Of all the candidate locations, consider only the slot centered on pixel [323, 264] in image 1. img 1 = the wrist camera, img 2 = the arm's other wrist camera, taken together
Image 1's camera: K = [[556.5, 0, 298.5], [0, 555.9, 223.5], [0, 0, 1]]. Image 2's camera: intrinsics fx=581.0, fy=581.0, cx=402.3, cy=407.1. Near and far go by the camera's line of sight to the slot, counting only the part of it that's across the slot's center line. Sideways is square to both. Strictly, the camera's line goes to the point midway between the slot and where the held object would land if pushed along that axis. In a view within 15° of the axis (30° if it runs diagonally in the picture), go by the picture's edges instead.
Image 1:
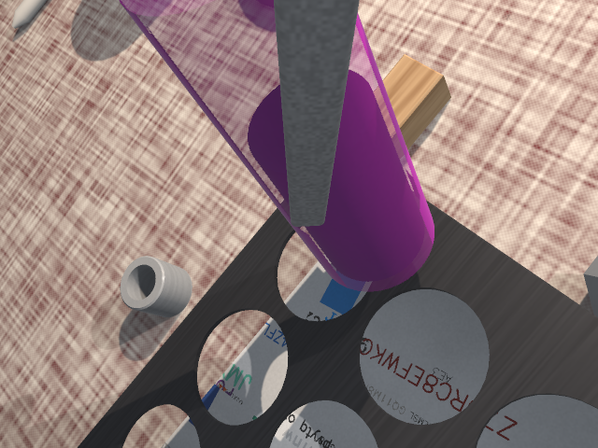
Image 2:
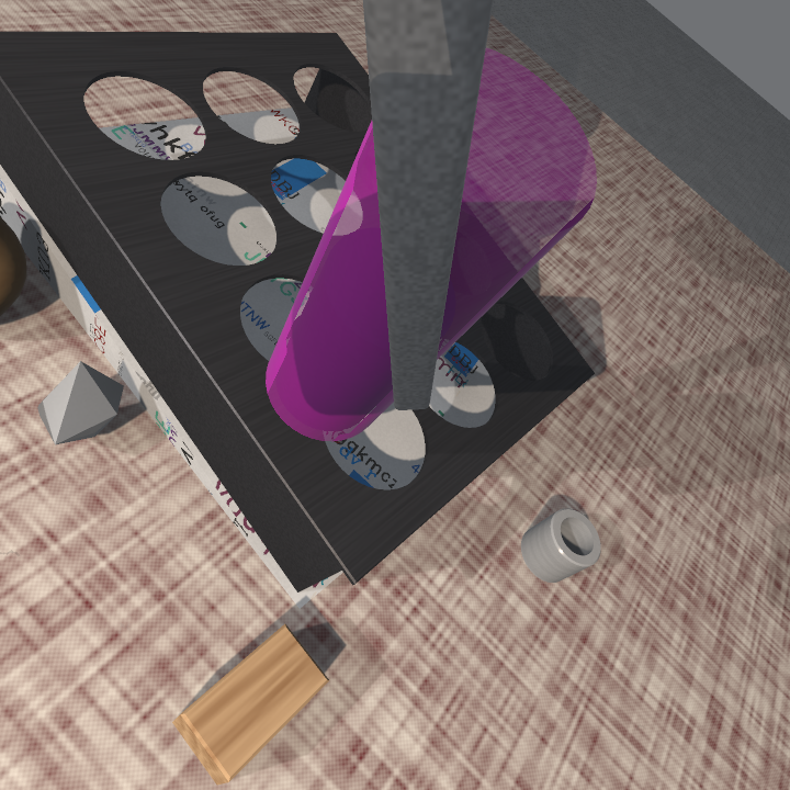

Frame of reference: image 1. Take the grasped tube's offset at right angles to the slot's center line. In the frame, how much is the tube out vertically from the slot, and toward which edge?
12.3 mm, toward the top edge

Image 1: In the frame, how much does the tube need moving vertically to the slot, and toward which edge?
12.3 mm, toward the bottom edge

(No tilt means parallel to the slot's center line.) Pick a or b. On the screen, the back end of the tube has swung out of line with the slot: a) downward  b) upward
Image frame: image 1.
b

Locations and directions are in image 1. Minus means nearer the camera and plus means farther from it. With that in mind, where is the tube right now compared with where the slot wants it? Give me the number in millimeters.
-14.8 mm

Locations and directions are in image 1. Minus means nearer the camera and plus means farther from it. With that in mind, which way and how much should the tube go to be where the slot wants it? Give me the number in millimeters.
+14.8 mm
